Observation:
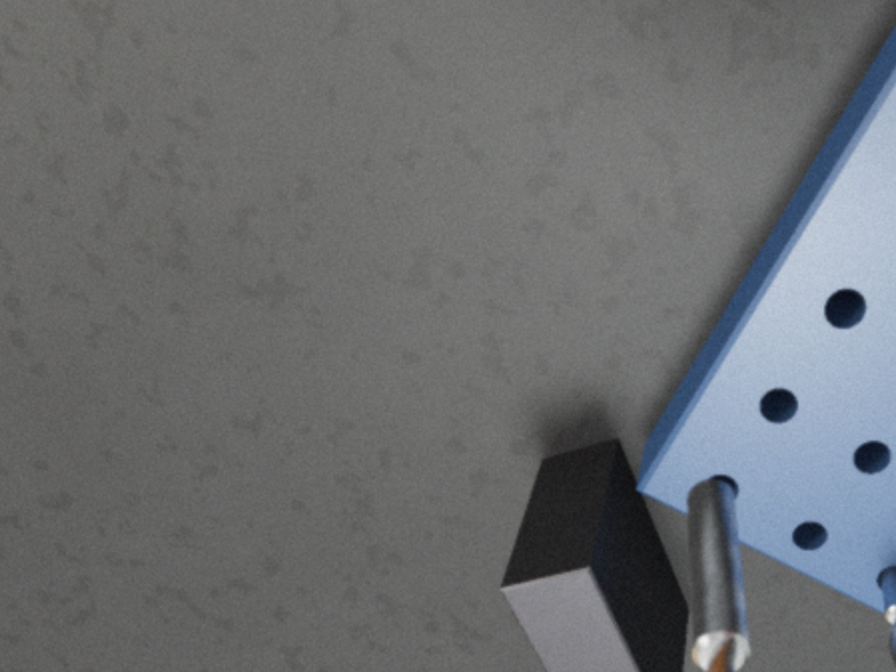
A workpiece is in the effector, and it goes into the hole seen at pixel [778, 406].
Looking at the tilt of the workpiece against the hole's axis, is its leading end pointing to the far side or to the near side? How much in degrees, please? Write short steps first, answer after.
If it were straight, the workpiece would be seen about 33° from end-on
It's seen about 32° from end-on
Its rear end leans 33 - 32 = 1° to the near side, so its leading end points to the far side
Answer: 1° to the far side
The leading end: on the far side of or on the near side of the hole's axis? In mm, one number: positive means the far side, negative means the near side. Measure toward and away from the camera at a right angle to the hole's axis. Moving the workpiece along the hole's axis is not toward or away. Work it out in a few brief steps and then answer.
Leading end at x=710, y=497, hole at x=778, y=406
Gap along the axis ≈ 87.4 mm
Pushed straight in, it lands at x=730, y=258
Its miss has a component of 146.9 px to the near side
Scale that way ≈ 4.61 px/mm
Offset = 146.9 / 4.61 = 31.9 mm
Answer: -31.9
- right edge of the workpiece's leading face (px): x=729, y=496
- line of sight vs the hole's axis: 28°
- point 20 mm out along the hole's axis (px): x=778, y=452
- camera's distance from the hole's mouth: 23.1 cm
